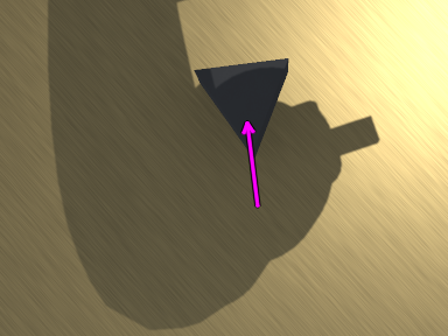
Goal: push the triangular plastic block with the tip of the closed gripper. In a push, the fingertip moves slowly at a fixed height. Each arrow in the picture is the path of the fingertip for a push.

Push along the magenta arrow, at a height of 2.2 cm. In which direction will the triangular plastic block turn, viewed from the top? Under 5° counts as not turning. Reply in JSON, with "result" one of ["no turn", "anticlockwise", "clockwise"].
{"result": "no turn"}
